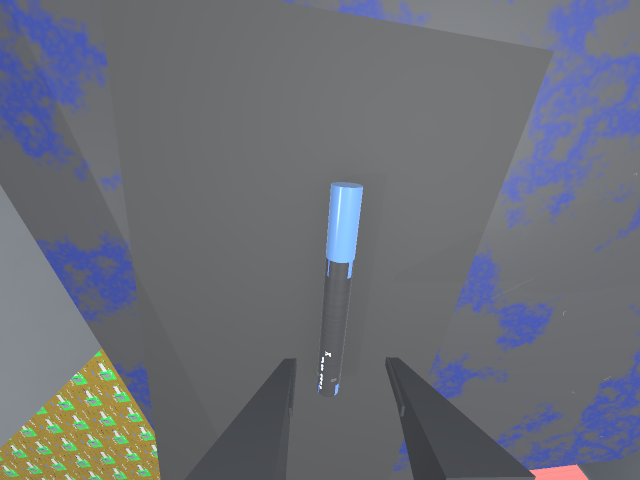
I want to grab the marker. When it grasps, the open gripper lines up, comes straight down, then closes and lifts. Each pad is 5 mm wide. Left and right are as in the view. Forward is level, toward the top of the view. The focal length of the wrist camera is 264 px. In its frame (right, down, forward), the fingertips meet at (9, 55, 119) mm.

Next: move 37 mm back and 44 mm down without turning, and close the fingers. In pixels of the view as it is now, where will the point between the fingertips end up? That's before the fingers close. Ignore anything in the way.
(333, 351)

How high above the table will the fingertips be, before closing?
8 mm

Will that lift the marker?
Yes.
